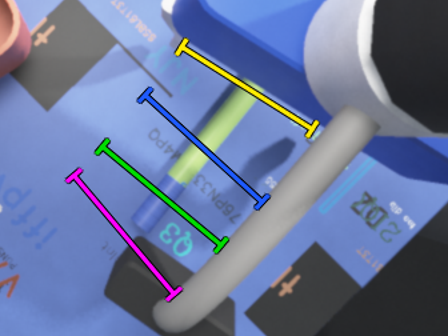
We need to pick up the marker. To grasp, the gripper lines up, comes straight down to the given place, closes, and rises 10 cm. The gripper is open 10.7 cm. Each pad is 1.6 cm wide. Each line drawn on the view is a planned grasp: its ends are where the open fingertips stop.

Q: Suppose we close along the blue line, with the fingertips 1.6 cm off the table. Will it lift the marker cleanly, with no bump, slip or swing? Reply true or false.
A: false
